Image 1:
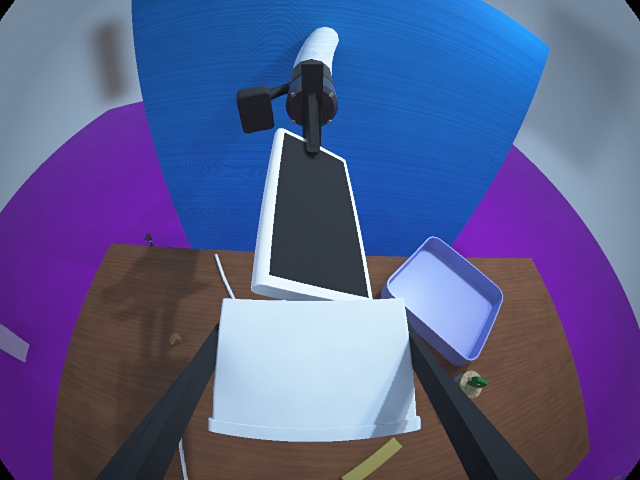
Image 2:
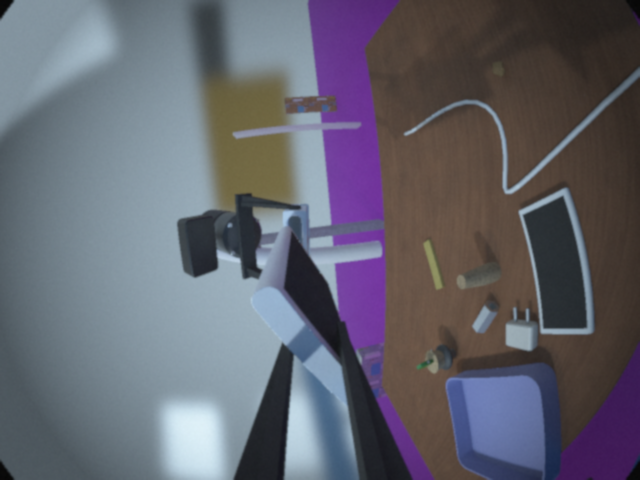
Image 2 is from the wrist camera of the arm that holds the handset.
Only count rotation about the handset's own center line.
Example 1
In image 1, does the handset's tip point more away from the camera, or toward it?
Toward
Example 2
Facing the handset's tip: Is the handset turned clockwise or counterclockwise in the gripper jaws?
Clockwise
